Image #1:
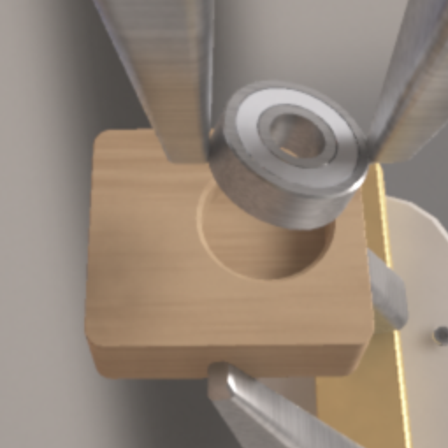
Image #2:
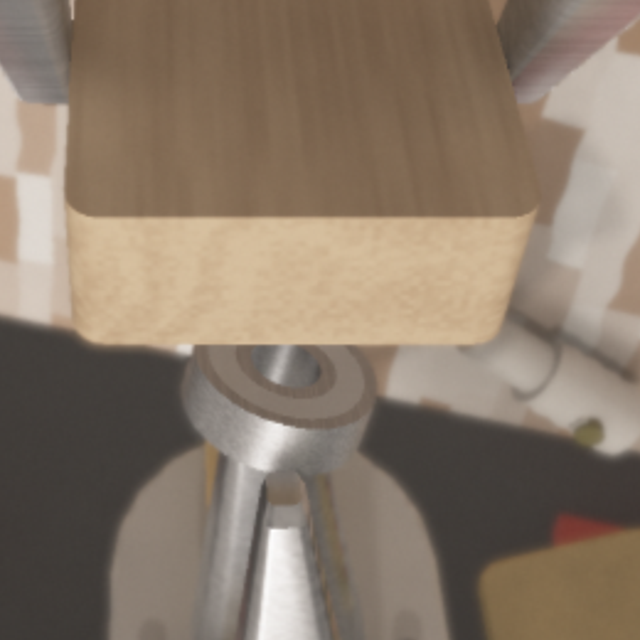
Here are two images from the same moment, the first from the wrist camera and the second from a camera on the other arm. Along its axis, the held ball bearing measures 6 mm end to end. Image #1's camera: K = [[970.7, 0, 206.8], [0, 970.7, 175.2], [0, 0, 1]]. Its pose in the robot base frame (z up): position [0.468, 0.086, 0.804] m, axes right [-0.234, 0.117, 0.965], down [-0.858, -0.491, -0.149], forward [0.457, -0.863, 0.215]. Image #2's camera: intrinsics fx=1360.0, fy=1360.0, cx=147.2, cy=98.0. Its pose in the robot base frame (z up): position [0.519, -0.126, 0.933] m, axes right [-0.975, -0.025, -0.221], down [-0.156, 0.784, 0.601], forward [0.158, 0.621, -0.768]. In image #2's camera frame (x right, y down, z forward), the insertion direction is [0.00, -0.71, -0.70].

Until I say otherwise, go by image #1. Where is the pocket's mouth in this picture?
[265, 217]
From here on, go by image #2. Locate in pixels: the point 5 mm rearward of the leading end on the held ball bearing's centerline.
[273, 401]
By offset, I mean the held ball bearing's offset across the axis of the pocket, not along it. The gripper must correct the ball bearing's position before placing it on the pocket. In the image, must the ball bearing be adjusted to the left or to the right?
To the left
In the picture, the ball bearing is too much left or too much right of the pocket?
Too much right
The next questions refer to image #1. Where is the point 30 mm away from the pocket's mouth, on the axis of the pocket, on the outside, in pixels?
[280, 113]
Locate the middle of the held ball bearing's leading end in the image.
[279, 168]
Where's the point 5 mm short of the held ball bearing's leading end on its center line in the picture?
[293, 142]
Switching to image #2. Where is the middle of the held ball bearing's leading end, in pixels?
[286, 363]
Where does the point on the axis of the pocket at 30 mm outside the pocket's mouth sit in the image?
[237, 393]
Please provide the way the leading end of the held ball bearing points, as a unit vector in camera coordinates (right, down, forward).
[0.21, -0.87, -0.45]
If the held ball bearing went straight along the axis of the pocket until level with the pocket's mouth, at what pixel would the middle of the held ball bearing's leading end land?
[305, 207]
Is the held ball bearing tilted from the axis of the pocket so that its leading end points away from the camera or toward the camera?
Away
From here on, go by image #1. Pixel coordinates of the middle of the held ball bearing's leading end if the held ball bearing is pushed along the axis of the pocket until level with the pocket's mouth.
[268, 245]
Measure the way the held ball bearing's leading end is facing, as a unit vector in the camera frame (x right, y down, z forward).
[-0.29, 0.63, 0.72]
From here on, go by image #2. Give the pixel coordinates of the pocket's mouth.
[253, 206]
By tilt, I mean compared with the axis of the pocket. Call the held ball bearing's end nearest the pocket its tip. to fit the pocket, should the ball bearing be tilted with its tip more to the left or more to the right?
left
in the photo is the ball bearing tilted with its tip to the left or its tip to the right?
right
